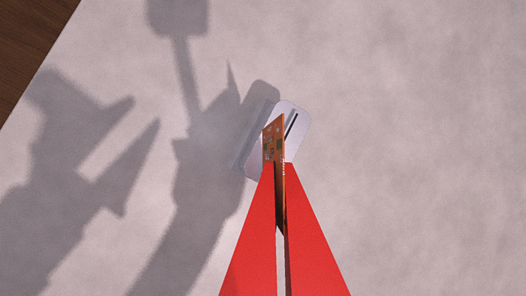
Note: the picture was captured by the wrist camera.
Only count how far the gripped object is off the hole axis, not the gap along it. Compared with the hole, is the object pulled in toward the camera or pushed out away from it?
Pulled in

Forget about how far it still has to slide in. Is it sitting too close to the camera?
Yes

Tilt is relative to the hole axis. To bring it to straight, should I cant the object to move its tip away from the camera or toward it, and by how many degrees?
Tip toward the camera, 7°

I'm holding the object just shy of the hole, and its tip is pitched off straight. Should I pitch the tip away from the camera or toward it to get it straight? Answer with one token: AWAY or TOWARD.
TOWARD

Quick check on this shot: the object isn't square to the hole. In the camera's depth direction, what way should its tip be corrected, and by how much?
Toward the camera, 7°

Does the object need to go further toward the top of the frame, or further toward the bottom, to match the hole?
Further toward the top

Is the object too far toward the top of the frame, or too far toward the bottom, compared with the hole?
Too far toward the bottom

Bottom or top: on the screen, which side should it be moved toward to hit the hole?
top

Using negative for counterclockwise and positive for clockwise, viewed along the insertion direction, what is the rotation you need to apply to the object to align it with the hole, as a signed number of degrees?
+28°
